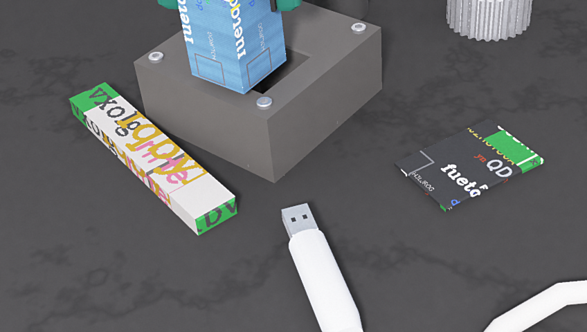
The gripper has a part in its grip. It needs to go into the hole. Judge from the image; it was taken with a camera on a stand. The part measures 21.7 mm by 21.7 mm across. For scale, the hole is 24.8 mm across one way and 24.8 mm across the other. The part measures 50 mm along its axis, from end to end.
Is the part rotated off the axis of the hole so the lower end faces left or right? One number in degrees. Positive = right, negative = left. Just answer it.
1

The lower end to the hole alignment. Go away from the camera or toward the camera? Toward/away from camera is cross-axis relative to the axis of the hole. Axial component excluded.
away

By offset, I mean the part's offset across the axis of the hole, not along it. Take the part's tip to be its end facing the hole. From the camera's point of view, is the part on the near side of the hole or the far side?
The near side.

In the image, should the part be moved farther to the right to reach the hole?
Yes

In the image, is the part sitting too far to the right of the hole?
No

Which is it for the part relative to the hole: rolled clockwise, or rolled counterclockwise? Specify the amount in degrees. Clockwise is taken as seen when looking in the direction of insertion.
counterclockwise, 1 degree

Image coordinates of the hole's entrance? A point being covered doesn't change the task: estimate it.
[257, 62]

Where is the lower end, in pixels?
[239, 67]

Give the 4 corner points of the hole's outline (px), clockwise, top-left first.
[205, 68], [253, 34], [310, 55], [262, 92]

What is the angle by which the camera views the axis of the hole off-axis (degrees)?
56 degrees

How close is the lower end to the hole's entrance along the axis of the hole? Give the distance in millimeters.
3.5 mm

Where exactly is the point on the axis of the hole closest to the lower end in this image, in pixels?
[256, 53]

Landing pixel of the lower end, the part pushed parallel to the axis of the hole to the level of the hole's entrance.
[240, 76]
